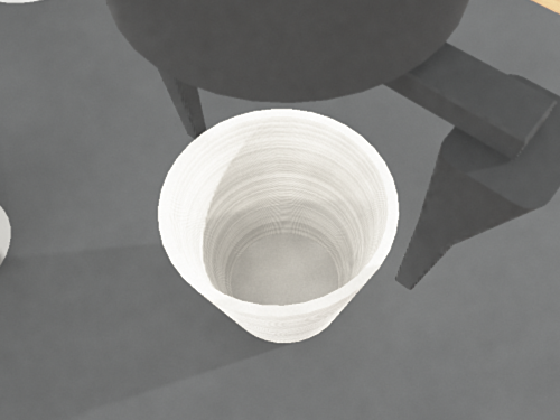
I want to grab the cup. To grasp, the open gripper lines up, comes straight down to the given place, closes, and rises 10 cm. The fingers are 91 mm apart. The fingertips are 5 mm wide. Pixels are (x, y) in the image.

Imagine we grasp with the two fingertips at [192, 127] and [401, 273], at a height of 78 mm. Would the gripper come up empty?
Yes
